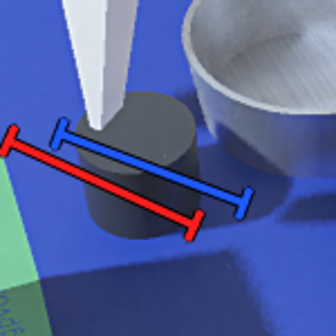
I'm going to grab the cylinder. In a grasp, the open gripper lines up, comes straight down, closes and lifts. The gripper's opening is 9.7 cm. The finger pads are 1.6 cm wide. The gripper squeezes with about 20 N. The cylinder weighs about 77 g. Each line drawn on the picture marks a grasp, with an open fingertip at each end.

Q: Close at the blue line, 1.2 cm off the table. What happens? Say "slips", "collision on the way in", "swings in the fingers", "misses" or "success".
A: success
